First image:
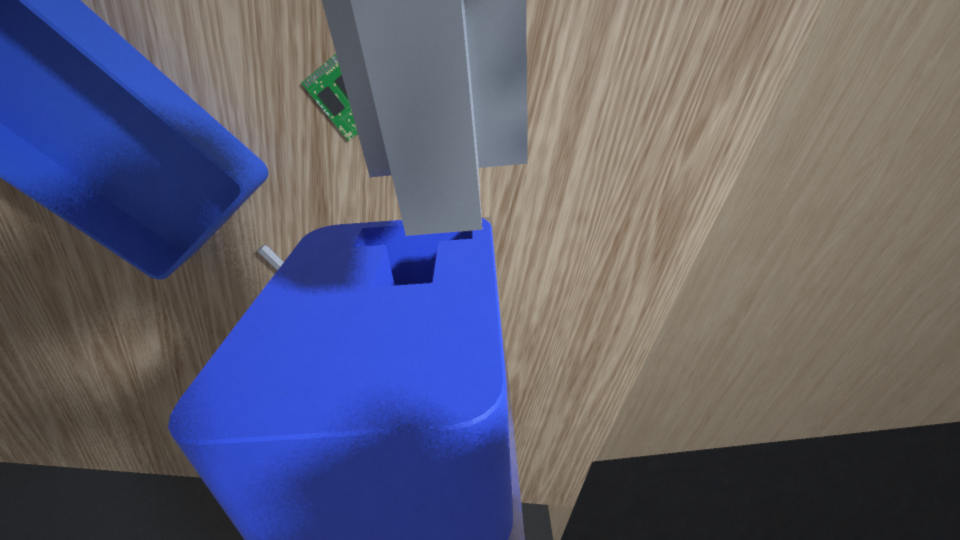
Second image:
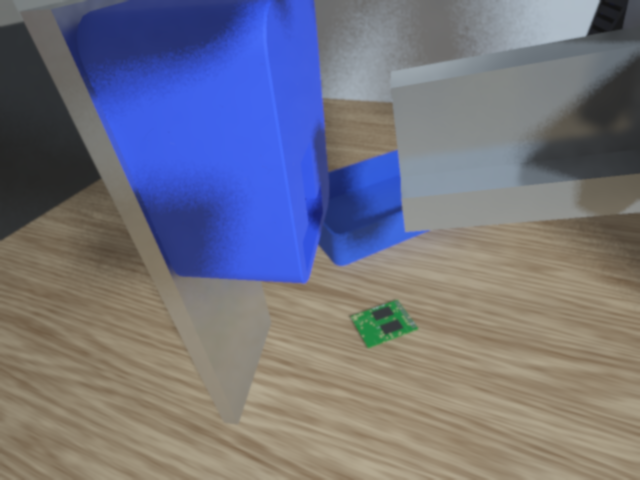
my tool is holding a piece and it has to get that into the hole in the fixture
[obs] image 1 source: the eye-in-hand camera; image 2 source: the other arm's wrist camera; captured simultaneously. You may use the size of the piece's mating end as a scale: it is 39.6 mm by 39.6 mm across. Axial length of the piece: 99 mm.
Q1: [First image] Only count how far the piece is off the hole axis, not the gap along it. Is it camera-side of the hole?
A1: Yes.
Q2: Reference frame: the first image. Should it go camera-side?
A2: No.
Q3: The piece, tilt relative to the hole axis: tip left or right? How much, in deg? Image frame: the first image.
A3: 2° right
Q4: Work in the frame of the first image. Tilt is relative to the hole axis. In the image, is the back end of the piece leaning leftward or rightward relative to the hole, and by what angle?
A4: Leftward, 2°
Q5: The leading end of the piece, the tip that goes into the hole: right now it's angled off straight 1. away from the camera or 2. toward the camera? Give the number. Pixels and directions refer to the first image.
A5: 1
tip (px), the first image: (447, 185)
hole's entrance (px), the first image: (410, 250)
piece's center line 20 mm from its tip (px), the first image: (434, 97)
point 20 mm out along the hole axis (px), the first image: (400, 196)
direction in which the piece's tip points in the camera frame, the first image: [0.08, 0.77, 0.63]
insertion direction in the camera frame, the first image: [0.07, 0.85, 0.52]
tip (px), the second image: (398, 143)
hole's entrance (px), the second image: (311, 199)
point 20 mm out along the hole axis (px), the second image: (358, 200)
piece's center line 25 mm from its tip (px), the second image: (482, 132)
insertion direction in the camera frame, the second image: [-0.99, -0.03, 0.16]
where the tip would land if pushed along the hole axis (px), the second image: (291, 144)
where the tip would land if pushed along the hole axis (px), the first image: (461, 304)
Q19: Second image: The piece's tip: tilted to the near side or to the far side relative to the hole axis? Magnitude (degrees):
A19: 3° to the far side
